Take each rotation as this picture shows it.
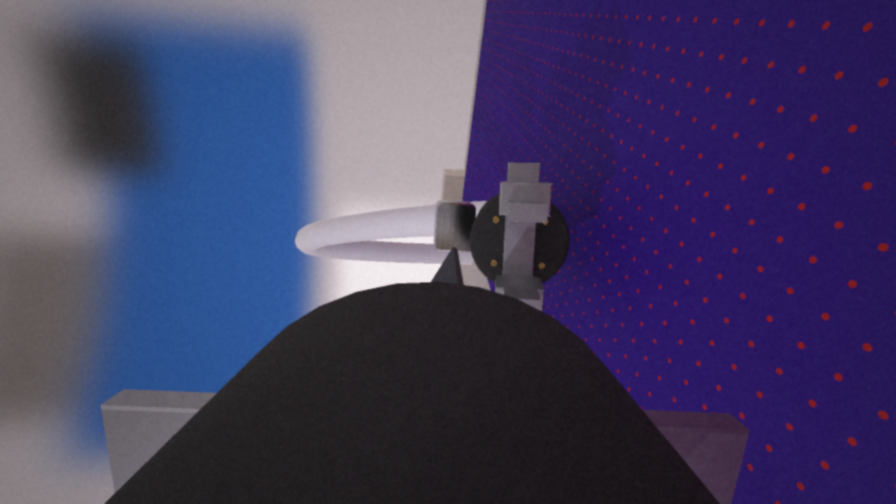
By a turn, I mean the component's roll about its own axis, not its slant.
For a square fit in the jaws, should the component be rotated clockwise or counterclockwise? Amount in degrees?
29 deg counterclockwise

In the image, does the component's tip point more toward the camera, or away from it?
away

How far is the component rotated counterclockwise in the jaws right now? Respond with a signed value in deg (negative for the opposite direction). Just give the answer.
-29
